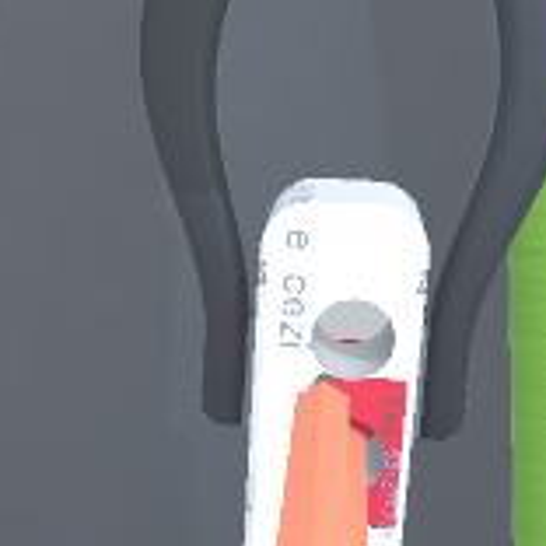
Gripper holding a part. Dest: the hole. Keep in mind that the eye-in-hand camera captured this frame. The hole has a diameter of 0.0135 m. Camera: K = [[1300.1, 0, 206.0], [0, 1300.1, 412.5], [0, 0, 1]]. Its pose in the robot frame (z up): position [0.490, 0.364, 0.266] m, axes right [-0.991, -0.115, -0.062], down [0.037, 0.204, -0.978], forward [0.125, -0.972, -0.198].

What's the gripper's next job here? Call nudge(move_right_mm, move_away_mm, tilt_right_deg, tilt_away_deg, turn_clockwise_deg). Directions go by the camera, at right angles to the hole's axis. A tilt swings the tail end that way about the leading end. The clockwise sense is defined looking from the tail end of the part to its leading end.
nudge(4.1, 0.9, 0, 0, 0)

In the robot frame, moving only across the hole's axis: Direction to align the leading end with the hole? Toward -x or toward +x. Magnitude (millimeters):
-x, 4 mm

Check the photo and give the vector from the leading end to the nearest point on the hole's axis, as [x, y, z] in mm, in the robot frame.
[-4.0, -0.1, -1.2]

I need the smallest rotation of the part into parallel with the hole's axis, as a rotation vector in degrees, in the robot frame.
[0, 0, 0]

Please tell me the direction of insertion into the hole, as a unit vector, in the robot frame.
[0.00, -0.99, 0.12]

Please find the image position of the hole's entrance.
(352,339)

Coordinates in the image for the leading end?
(324,374)

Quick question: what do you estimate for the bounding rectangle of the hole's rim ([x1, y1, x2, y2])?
[310, 298, 395, 379]

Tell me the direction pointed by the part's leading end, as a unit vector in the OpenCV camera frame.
[0.11, -0.32, 0.94]

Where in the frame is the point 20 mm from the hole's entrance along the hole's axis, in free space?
(352,376)

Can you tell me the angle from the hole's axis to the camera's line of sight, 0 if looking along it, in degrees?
15°

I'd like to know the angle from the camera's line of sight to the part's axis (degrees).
17°

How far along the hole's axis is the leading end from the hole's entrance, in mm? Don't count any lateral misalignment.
22 mm

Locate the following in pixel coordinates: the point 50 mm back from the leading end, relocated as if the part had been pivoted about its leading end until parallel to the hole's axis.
(314,510)

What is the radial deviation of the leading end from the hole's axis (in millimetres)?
4 mm
